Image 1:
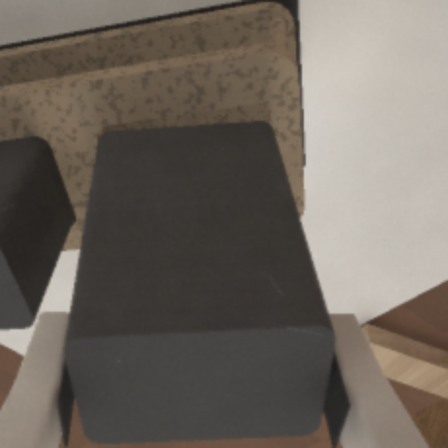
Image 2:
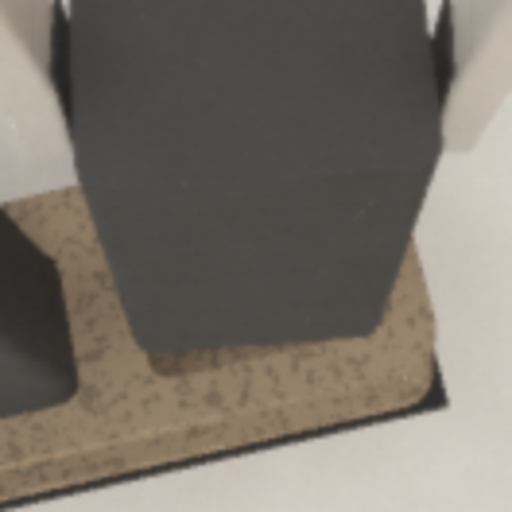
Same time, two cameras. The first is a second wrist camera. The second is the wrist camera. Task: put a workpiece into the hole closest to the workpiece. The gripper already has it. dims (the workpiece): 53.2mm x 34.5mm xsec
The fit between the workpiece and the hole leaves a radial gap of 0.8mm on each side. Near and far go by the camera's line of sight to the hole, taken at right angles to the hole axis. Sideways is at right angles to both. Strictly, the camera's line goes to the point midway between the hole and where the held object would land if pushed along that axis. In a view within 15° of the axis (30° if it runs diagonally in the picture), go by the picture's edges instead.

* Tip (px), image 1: (186, 178)
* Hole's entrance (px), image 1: (188, 168)
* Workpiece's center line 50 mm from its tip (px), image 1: (192, 276)
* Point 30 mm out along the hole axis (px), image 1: (179, 221)
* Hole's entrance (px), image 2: (256, 277)
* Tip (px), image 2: (252, 268)
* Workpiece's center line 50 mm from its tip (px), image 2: (252, 176)
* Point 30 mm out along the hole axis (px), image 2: (237, 234)
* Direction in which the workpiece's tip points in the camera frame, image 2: [0.00, 0.28, 0.96]
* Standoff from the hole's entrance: 6 mm
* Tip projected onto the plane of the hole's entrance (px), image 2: (255, 277)
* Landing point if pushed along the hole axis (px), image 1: (188, 167)
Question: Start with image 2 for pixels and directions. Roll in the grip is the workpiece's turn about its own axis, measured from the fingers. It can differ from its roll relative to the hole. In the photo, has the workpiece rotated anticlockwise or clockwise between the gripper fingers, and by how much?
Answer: It has rotated 4° anticlockwise between the fingers.
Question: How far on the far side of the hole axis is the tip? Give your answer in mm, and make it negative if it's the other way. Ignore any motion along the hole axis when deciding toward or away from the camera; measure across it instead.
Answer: 0
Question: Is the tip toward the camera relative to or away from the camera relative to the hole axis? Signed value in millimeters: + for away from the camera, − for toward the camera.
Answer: 0
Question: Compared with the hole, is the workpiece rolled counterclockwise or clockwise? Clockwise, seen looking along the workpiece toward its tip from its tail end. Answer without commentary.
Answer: Clockwise
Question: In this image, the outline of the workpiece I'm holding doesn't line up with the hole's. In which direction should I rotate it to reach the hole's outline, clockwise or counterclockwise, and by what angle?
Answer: Counterclockwise, 8°.
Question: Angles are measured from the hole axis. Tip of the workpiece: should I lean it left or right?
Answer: Right.
